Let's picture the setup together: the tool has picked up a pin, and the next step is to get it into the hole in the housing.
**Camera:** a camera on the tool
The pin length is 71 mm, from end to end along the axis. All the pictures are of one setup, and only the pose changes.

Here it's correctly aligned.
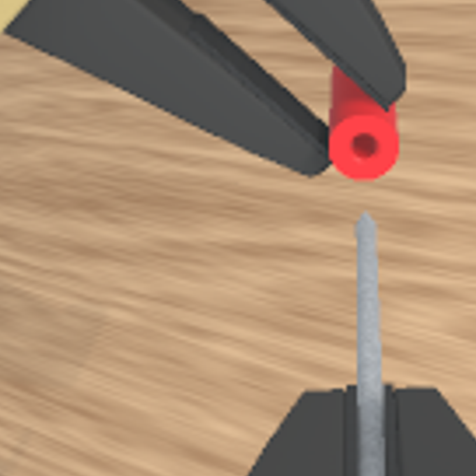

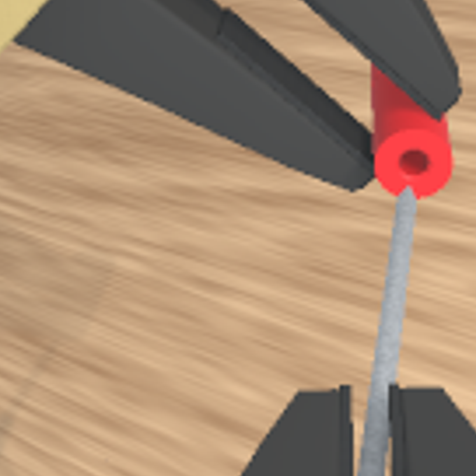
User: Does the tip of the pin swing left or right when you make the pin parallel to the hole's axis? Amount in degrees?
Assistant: left, 6°
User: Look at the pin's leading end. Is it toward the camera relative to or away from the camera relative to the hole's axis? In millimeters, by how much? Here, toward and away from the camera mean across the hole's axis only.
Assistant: away, 0.9 mm
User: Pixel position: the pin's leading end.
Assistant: [408, 186]
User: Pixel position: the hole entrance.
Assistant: [413, 164]
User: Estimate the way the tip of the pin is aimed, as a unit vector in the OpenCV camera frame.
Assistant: [0.10, -0.49, 0.87]

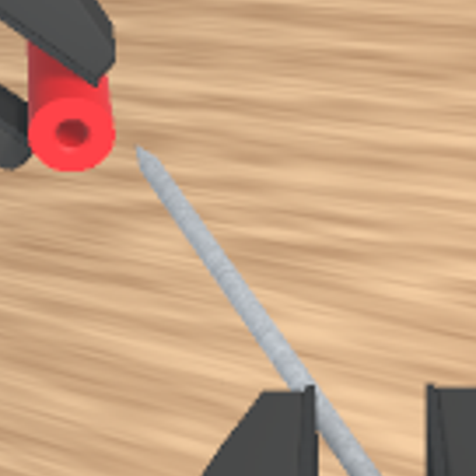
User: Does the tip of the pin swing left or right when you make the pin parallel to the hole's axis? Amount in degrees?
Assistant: right, 18°
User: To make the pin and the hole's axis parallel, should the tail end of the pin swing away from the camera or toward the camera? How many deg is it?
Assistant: toward, 11°
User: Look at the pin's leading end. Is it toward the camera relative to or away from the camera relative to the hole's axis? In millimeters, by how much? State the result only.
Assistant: toward, 0.4 mm
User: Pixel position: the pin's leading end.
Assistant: [136, 146]
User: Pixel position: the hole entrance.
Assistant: [72, 135]
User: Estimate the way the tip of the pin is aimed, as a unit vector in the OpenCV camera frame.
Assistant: [-0.50, -0.59, 0.63]
